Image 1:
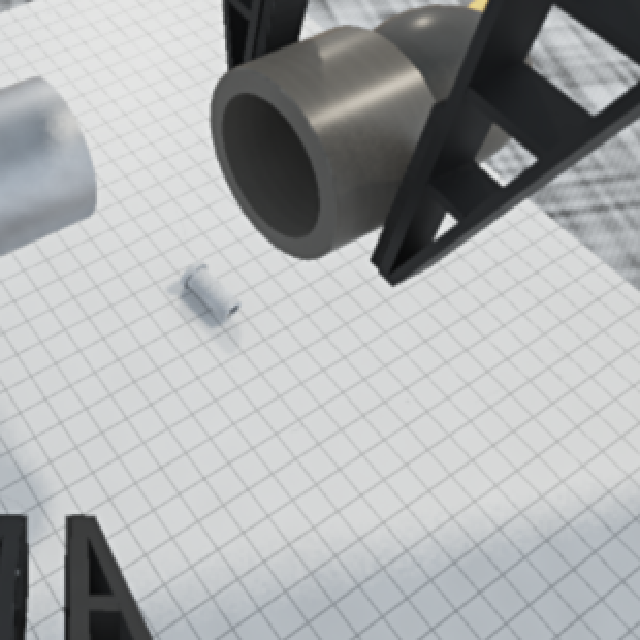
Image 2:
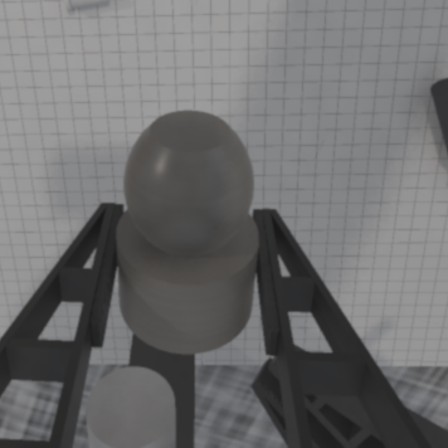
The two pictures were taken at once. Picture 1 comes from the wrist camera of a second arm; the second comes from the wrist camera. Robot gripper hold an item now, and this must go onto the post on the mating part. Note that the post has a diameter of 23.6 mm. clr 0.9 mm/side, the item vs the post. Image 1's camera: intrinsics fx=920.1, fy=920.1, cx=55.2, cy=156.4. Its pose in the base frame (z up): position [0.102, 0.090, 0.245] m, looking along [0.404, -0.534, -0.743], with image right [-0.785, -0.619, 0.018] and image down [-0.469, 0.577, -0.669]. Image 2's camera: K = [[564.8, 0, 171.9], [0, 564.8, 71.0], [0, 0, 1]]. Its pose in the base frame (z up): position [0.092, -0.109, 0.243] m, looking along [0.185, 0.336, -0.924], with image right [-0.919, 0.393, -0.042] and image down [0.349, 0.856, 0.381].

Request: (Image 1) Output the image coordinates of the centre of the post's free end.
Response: (58, 148)
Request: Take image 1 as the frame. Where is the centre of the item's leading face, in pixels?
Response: (267, 166)
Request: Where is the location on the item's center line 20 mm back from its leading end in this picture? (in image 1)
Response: (364, 122)
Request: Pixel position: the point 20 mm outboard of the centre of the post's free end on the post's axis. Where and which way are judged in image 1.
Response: (165, 105)
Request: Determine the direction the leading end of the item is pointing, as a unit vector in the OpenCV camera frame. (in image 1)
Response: [-0.88, 0.37, -0.29]
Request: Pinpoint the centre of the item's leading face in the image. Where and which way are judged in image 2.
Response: (185, 296)
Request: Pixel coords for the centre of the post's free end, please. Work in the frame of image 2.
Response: (130, 405)
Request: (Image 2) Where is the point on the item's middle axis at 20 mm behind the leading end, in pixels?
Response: (187, 234)
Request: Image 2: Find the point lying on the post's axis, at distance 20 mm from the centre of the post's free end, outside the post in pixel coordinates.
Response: (127, 349)
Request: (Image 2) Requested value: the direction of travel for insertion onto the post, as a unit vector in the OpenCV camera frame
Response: [0.01, 0.92, 0.38]
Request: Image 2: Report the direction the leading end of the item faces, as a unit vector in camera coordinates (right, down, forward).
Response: [-0.01, 0.91, 0.42]
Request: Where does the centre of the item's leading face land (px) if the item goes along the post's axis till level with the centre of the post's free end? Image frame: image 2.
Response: (185, 384)
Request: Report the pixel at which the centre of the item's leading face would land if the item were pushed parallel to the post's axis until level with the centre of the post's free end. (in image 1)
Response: (104, 239)
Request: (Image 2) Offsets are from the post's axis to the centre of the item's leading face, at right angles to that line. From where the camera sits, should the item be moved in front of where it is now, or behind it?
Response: in front
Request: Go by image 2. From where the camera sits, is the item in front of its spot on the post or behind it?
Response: behind
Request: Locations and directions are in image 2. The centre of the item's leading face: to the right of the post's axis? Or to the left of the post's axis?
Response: Right
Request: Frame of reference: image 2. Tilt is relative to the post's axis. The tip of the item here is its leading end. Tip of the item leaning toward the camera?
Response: No
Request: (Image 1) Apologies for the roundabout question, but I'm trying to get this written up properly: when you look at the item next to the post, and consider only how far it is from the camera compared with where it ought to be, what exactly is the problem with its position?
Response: It's too close to the camera
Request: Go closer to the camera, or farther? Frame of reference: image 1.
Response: Farther.
